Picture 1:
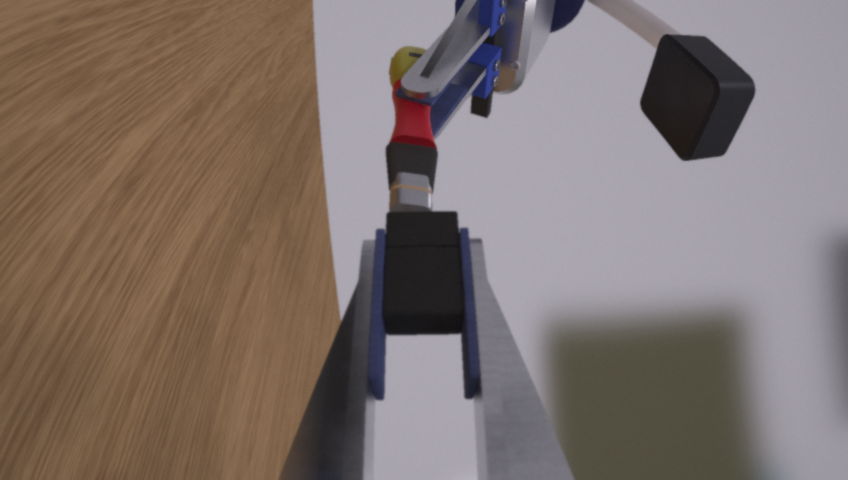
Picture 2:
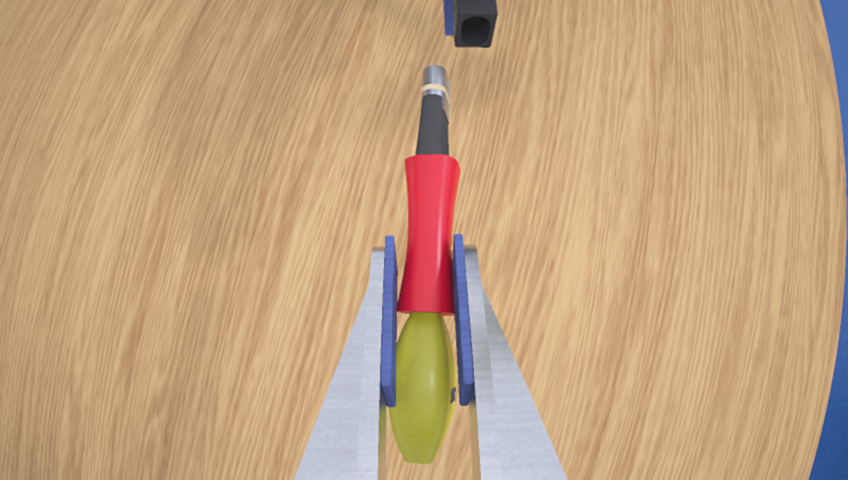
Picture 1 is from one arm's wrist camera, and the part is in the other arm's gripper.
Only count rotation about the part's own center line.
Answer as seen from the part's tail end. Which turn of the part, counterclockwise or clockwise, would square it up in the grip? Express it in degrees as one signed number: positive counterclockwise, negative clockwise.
-11.1

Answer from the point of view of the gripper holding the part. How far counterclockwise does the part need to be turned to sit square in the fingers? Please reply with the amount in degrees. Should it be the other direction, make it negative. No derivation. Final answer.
-11.1

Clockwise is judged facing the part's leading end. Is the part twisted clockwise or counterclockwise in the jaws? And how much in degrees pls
clockwise, 11.1°

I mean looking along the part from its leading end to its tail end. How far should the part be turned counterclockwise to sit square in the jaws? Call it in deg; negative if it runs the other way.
+11.1

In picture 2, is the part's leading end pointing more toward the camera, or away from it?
away
